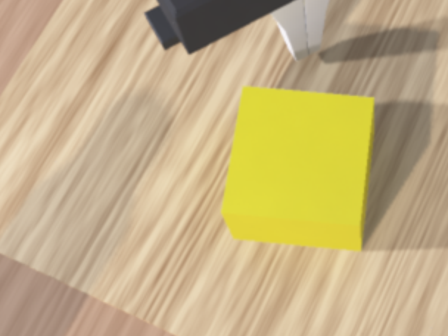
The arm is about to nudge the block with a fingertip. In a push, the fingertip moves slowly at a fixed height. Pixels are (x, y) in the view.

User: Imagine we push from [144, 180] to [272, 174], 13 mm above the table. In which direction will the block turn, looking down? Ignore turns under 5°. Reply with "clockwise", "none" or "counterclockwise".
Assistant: none
